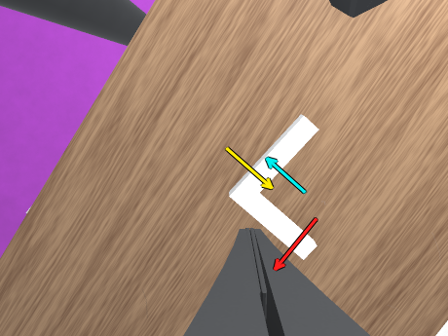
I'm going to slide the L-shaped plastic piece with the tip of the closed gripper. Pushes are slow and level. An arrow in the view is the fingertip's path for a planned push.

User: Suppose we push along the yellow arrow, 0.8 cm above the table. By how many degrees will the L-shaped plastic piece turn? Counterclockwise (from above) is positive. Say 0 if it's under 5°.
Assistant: 0
